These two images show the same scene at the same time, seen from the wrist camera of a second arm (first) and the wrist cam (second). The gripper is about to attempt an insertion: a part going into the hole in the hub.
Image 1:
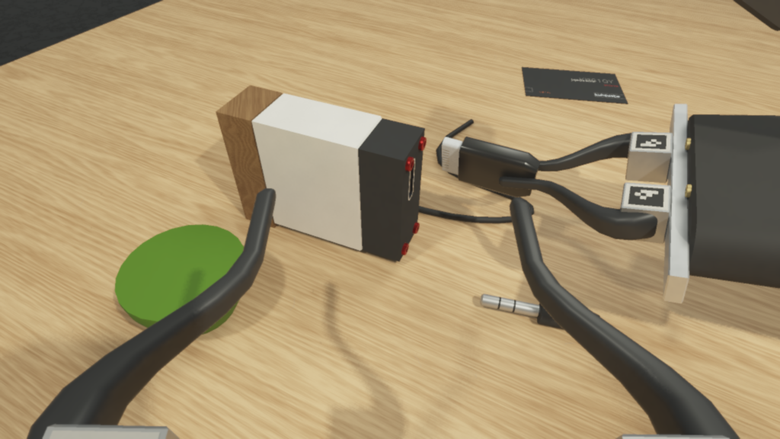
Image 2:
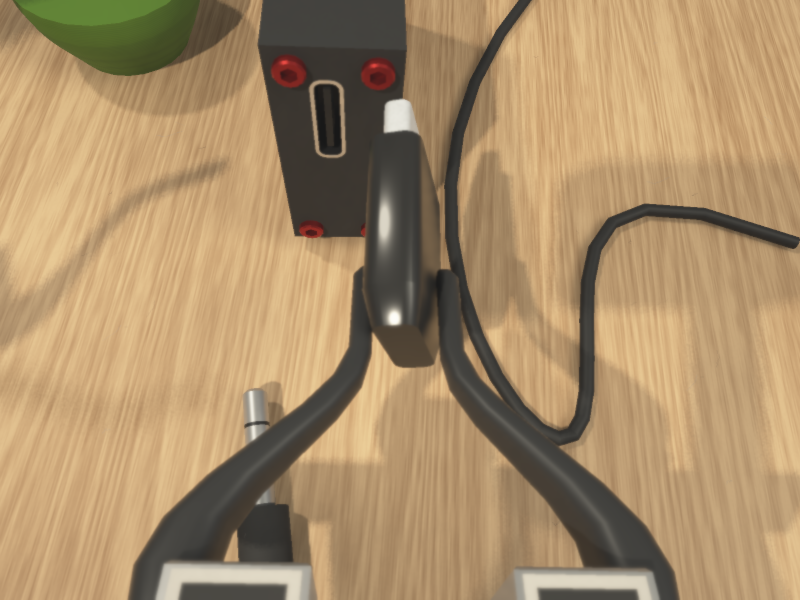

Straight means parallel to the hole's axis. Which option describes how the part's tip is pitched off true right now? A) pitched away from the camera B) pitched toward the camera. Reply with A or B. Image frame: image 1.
A

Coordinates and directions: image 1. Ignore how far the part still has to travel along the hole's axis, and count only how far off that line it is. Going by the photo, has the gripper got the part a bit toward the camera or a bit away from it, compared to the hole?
A bit away from the camera, 8.7 mm.

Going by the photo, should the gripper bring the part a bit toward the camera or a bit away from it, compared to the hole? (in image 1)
A bit toward the camera, 8.7 mm.

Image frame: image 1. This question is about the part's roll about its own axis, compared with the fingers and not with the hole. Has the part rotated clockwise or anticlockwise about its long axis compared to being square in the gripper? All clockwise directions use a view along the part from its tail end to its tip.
Anticlockwise

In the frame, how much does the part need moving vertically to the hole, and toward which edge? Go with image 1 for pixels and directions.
16.6 mm, toward the bottom edge

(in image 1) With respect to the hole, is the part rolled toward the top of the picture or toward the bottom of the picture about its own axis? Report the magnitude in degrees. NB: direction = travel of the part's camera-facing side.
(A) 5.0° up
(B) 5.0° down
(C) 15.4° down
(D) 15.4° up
C

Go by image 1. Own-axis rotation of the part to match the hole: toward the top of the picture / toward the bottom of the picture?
Up

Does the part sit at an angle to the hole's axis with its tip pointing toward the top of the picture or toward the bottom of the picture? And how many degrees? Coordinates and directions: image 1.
Up, 1.3°

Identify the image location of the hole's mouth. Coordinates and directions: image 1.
x=411, y=179

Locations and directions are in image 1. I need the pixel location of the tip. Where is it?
x=443, y=154

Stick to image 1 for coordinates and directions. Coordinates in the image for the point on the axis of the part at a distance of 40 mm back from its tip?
x=521, y=175

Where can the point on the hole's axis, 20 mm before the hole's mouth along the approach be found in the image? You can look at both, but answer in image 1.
x=449, y=190

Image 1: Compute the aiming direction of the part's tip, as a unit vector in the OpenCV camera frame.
[-0.91, -0.30, 0.29]

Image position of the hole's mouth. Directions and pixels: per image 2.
x=328, y=122

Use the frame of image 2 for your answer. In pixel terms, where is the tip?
x=407, y=138

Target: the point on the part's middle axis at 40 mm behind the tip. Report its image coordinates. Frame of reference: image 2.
x=405, y=313

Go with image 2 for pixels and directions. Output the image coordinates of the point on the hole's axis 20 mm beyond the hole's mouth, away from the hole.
x=325, y=195

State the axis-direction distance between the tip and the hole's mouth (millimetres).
10.7 mm

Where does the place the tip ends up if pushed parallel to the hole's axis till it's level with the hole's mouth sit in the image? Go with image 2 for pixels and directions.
x=406, y=99

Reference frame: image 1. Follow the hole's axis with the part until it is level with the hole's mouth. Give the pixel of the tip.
x=423, y=149

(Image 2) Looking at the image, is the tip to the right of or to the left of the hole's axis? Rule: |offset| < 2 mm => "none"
Right

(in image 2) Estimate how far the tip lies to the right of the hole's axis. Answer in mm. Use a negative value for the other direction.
17.2
